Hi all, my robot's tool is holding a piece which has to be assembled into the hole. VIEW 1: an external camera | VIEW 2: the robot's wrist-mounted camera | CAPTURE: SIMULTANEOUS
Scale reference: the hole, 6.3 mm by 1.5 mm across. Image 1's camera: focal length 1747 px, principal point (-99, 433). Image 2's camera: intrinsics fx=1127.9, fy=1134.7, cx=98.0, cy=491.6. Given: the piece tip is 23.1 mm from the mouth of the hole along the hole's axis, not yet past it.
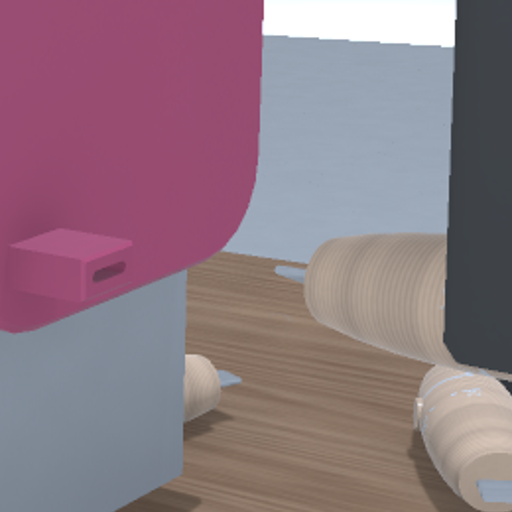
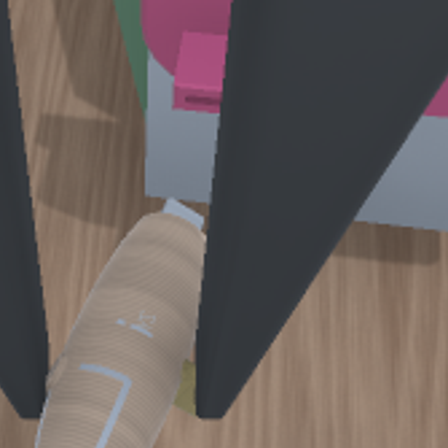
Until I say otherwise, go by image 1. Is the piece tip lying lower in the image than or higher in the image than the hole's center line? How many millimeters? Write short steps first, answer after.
Tip at (291, 274), hole at (109, 271)
Gap along the axis ≈ 23.1 mm
Pushed straight in, it lands at (109, 242)
Its miss has a component of 28.5 px toward the top of the picture
Scale that way ≈ 8.92 px/mm
Offset = 28.5 / 8.92 = 3.2 mm
So: Higher, 3.2 mm
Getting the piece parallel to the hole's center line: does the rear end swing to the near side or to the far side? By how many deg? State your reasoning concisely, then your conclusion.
Tip at (291, 274)
10 mm back along its center line: (370, 287)
If it were straight, that would be at (379, 289)
The difference has a component of 7.7 px to the near side
At about 4.46 px/mm, that's 7.7 / 4.46 = 1.7 mm
Its rear end leans asin(1.7 / 10) = 10° that way, so its tip points to the far side
So: Far side, 10 degrees
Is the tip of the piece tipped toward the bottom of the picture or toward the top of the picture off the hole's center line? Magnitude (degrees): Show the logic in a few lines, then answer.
Tip at (291, 274)
10 mm back along its center line: (370, 287)
If it were straight, that would be at (379, 289)
The difference has a component of 0.8 px toward the top of the picture
At about 10.07 px/mm, that's 0.8 / 10.07 = 0.1 mm
Its rear end leans asin(0.1 / 10) = 1° that way, so its tip points toward the bottom of the picture
So: Down, 1 degree
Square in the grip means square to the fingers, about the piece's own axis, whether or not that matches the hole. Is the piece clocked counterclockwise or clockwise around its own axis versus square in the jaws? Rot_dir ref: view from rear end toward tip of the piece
Clockwise
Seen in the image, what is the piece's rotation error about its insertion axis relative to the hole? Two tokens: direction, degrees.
clockwise 24
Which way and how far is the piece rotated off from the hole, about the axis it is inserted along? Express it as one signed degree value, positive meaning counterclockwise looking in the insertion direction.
-24°
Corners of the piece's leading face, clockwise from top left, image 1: (275, 264), (308, 276), (305, 284), (273, 272)
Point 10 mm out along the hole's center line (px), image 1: (184, 285)
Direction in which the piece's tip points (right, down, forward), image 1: [-0.62, -0.20, 0.76]
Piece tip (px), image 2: (186, 209)
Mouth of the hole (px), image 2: (206, 101)
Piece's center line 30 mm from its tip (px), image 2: (114, 384)
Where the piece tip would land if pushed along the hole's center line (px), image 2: (207, 82)
